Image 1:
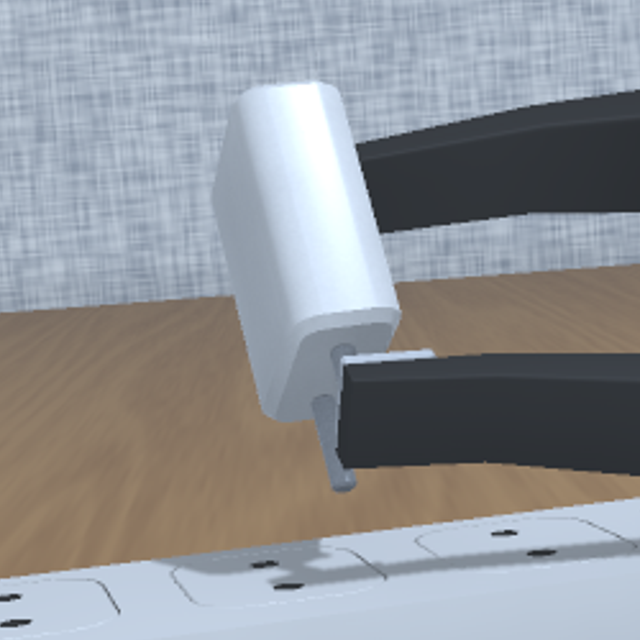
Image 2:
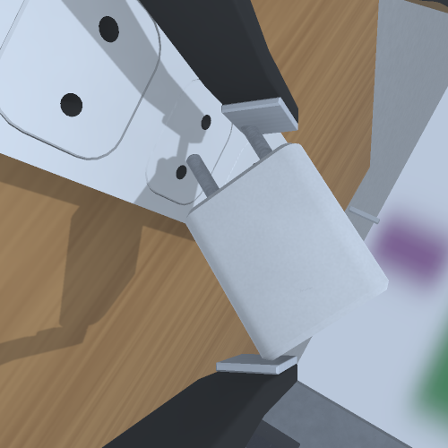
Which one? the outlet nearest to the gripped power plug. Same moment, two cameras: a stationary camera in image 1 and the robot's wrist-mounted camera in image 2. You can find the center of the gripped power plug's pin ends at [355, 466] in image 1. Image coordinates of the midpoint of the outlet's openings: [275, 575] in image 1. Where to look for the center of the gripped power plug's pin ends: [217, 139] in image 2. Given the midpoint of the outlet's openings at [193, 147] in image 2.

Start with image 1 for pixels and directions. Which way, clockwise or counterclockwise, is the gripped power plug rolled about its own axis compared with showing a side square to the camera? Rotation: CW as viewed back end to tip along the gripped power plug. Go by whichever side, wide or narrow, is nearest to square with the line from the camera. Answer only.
counterclockwise
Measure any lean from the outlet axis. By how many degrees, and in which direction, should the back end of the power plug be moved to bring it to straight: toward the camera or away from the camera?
30°, toward the camera
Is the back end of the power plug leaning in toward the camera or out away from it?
away
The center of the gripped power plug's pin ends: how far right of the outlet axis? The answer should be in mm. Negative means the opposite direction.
+14
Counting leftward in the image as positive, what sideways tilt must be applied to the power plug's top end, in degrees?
-9°
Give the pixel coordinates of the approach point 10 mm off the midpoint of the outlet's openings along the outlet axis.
[270, 515]
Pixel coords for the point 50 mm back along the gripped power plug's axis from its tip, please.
[287, 203]
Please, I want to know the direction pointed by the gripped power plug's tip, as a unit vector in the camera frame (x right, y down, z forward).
[0.25, 0.90, -0.36]
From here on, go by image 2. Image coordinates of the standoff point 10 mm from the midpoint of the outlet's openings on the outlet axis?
[217, 158]
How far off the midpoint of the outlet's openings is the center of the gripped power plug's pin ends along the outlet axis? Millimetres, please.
17 mm
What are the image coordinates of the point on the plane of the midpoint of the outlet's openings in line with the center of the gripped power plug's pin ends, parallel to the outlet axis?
[172, 119]
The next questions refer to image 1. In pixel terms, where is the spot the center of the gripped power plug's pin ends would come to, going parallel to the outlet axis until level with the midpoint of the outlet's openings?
[363, 567]
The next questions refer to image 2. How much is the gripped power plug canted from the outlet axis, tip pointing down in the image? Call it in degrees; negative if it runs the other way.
-31
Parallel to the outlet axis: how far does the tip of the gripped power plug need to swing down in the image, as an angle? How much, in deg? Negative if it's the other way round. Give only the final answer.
+31
